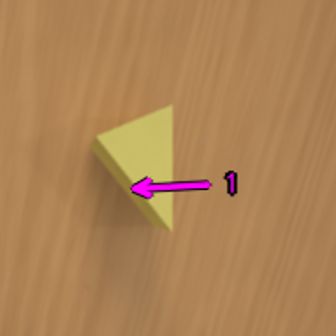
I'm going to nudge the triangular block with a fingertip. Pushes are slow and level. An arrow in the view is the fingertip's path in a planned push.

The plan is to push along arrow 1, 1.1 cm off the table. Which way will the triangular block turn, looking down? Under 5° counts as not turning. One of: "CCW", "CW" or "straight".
CW
